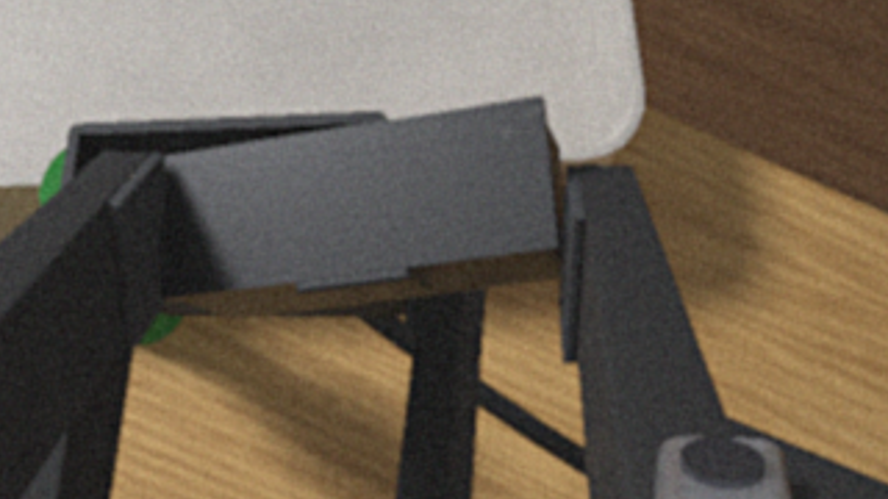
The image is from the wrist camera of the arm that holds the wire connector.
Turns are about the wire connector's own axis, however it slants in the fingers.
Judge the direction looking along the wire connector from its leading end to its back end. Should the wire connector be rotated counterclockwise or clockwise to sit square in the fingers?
counterclockwise
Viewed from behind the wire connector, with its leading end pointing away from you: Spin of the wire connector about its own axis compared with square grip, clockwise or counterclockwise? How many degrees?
counterclockwise, 7°
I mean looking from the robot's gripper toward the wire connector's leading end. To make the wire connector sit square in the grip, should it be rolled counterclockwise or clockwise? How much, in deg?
clockwise, 7°
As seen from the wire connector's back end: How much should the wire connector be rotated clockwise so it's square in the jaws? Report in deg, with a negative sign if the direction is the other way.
7
